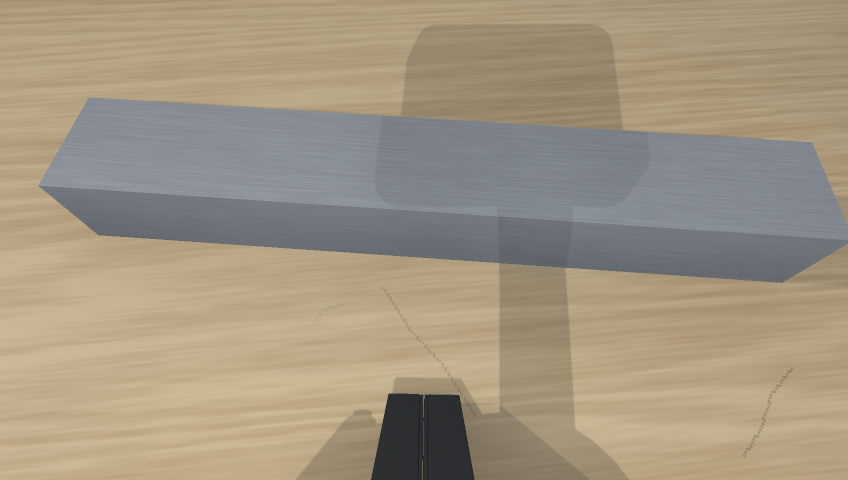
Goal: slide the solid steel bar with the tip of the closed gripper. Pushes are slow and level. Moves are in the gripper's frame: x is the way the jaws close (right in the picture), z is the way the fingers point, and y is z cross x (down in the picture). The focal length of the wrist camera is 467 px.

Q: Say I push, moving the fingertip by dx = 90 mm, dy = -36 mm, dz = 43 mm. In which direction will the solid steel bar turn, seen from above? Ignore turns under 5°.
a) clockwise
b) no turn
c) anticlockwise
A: c

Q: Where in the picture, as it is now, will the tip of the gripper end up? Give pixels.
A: (710, 229)

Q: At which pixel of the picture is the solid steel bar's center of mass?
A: (438, 190)
